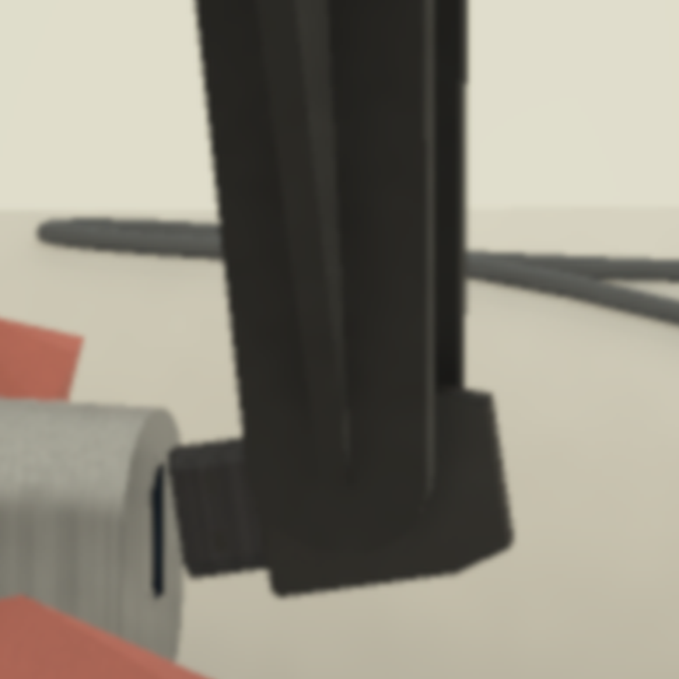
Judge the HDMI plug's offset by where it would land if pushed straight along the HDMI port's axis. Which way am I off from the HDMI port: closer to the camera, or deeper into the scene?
Closer to the camera.
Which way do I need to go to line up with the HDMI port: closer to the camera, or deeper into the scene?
Deeper into the scene.
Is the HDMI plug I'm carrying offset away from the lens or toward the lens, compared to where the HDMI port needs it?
It's offset toward the lens.
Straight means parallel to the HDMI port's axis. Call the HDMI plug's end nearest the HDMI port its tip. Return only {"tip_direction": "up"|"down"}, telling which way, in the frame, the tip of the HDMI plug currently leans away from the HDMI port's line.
{"tip_direction": "down"}
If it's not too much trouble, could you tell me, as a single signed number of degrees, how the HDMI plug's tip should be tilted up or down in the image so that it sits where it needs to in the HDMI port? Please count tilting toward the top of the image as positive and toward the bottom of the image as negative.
+11°
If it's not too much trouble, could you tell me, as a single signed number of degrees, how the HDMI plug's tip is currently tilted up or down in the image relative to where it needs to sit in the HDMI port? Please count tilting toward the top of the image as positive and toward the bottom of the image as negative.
-11°
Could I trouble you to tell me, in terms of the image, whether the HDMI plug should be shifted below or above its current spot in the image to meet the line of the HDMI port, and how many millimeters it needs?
Below, 2.1 mm
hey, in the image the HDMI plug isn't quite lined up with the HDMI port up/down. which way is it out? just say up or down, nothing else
up
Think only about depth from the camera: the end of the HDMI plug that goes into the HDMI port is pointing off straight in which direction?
Toward the camera
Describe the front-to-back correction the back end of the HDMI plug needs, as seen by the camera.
Leaning toward the camera
